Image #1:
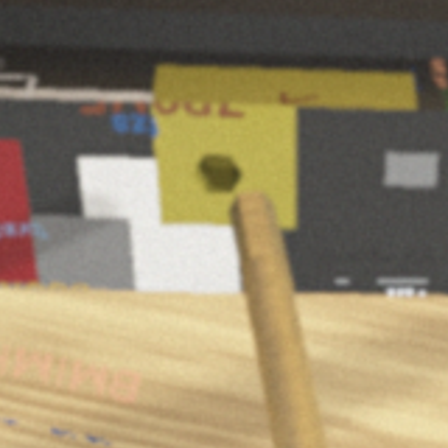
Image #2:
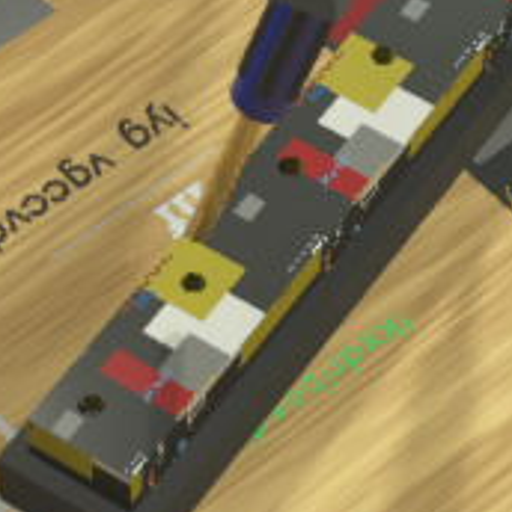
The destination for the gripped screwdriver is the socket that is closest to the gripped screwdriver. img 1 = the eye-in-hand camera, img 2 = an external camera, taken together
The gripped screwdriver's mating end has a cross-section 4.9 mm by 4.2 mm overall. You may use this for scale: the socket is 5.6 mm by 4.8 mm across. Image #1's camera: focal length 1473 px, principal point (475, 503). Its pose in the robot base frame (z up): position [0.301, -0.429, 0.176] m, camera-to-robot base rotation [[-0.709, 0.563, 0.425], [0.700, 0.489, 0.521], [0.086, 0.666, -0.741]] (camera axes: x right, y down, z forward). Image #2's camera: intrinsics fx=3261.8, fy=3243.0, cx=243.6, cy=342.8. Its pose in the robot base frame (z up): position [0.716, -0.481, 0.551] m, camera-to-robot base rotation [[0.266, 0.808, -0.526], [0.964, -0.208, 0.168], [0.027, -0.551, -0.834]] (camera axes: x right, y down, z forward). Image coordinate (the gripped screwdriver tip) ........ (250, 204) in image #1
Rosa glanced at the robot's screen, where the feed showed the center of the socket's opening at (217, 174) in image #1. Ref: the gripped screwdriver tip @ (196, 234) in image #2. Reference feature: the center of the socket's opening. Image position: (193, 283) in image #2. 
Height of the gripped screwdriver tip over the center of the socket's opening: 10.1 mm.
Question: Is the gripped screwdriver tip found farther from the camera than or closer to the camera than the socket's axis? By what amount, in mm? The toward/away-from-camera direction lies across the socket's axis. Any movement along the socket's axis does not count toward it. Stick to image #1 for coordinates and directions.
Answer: 2.5 mm closer
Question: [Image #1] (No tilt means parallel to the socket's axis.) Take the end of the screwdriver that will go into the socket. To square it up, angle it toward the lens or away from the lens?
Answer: Away from the lens
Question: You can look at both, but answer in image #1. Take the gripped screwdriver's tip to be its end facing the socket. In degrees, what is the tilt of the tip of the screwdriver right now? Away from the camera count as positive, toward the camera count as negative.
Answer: -11°
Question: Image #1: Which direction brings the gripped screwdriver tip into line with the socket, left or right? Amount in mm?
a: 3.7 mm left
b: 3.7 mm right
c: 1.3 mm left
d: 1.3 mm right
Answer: a
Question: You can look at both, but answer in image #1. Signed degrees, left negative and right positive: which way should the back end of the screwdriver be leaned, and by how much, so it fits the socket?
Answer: -10°
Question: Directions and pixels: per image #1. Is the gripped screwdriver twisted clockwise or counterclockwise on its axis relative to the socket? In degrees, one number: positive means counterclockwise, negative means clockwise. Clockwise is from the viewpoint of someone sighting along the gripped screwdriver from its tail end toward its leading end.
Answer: 4
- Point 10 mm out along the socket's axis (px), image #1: (213, 221)
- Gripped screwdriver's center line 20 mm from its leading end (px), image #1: (279, 344)
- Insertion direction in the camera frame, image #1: [-0.09, -0.67, 0.74]
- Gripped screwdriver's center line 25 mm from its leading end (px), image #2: (232, 158)
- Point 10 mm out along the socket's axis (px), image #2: (194, 253)
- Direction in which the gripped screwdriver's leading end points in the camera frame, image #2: [-0.28, 0.55, 0.79]
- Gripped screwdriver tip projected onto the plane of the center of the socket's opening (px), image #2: (195, 264)
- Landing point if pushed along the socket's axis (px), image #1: (253, 157)
